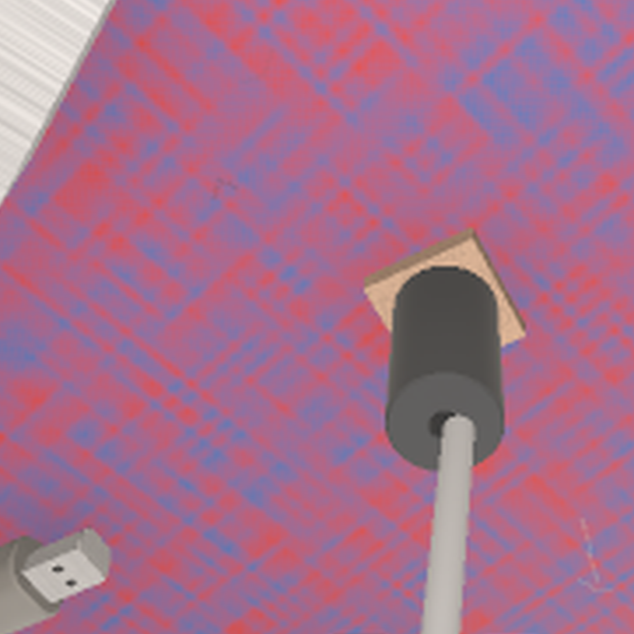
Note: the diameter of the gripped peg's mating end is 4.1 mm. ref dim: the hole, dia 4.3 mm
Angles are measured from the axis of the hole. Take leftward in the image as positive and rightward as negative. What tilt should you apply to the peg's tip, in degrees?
3°
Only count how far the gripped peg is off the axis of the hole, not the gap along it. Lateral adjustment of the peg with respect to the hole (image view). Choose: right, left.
Left
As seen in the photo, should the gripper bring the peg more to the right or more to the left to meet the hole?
It should bring it more to the left.
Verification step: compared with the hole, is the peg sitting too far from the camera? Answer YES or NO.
NO
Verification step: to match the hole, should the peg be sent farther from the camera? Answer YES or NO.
YES
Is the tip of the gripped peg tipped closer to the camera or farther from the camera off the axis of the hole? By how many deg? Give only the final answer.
Farther, 1 degree
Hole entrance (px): (445, 425)
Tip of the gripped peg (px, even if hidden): (459, 426)
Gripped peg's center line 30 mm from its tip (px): (445, 574)
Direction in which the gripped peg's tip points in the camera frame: [0.05, -0.60, 0.80]
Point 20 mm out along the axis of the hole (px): (444, 518)
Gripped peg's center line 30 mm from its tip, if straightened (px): (460, 577)
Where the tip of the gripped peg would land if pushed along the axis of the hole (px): (459, 416)
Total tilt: 3 degrees
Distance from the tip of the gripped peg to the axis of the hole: 2 mm
